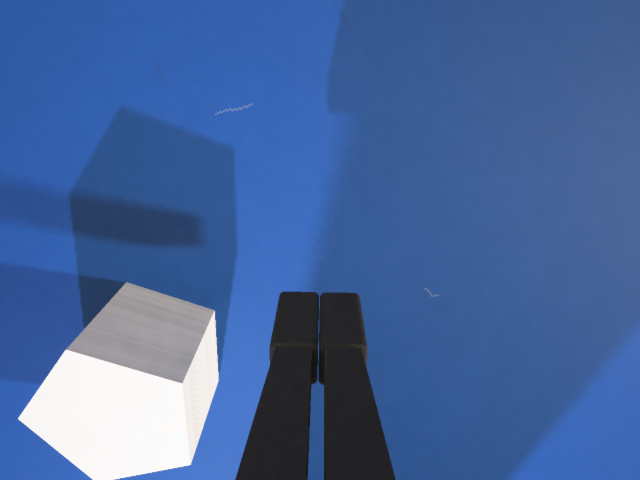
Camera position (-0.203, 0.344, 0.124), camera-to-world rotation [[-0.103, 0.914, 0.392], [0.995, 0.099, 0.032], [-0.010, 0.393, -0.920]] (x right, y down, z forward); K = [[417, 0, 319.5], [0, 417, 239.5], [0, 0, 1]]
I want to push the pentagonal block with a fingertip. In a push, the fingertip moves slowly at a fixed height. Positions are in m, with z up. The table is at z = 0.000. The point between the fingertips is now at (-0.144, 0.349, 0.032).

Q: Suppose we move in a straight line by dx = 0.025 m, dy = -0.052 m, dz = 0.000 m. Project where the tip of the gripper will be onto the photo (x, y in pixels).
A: (125, 368)

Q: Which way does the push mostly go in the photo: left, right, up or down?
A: left

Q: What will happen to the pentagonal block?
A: It slides, and turns counterclockwise by about 20° (seen from above).
